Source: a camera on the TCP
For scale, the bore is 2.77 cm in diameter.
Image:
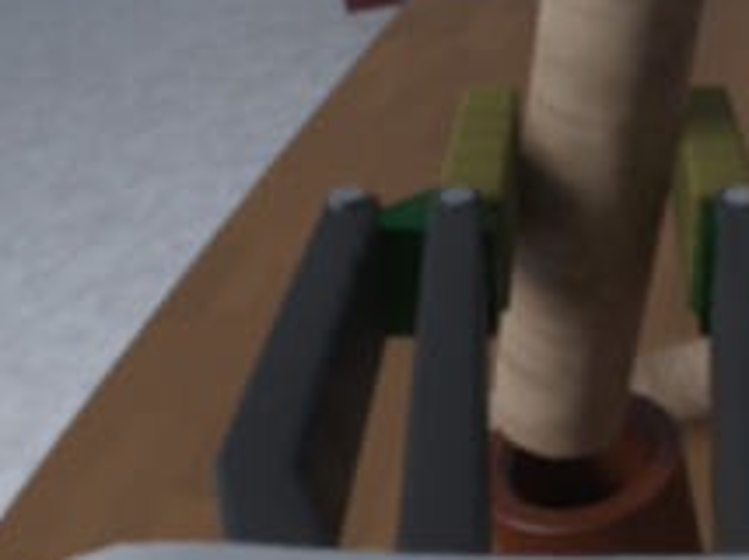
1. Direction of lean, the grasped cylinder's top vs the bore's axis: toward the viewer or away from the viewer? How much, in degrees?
Toward, 4 degrees
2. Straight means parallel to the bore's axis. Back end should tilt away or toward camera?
away
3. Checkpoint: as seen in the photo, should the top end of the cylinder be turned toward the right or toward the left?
left
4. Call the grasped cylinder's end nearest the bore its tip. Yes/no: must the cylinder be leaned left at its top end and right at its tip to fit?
yes
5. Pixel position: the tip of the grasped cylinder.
(557, 412)
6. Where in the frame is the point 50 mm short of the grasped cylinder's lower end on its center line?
(594, 182)
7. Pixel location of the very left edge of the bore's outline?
(507, 471)
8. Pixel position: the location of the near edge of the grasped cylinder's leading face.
(568, 457)
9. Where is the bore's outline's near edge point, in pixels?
(588, 499)
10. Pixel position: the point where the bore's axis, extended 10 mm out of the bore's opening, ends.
(565, 415)
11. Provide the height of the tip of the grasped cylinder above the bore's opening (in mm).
11.0 mm
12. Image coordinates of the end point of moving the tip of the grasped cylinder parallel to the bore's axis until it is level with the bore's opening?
(569, 455)
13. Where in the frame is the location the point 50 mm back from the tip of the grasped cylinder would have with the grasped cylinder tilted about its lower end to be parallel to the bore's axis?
(496, 183)
